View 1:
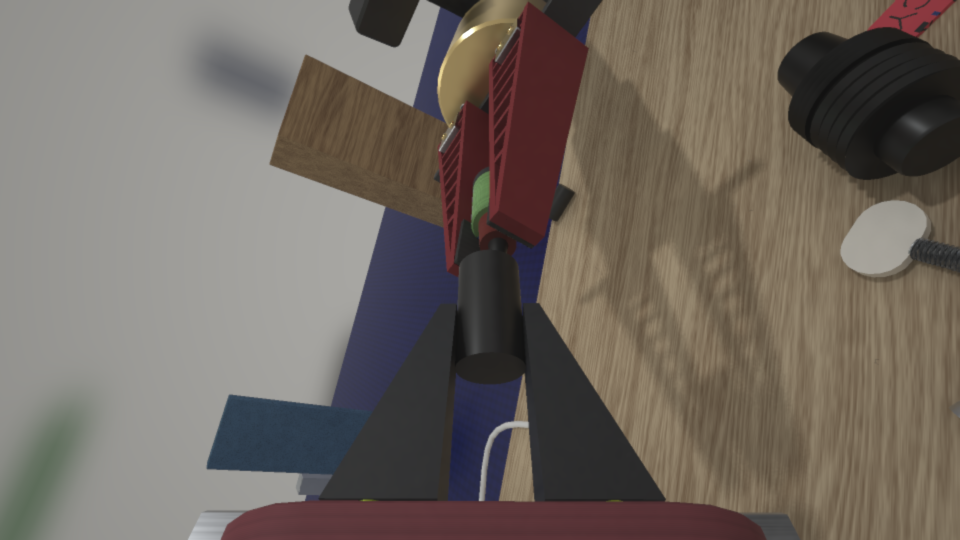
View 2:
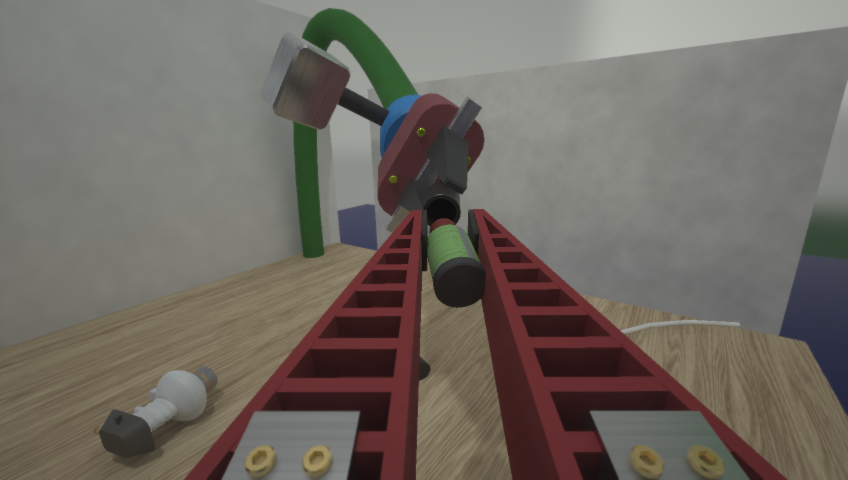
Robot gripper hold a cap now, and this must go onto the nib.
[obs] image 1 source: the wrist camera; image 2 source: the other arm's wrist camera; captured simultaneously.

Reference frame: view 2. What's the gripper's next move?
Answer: Swing the cap's back end 8° left and 10° to the near side, pivoting on its leading end. Shift the cap 2.0 mm left and 2.3 mm to the far side. Then slide it straight on.
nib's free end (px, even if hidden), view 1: (498, 260)
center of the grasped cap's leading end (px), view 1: (488, 268)
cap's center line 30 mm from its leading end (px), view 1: (490, 363)
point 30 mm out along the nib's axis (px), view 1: (501, 334)
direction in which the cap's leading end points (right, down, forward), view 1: [0.00, -0.76, 0.65]
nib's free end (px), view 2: (440, 222)
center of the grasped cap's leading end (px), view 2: (441, 212)
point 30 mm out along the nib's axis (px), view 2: (432, 197)
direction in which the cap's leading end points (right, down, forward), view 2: [-0.07, 0.35, -0.93]
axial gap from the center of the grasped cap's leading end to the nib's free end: 4.4 mm
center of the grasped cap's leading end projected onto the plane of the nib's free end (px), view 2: (443, 217)
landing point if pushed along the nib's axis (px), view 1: (488, 259)
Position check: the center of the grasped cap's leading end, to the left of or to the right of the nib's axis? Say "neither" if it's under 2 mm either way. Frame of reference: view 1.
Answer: left
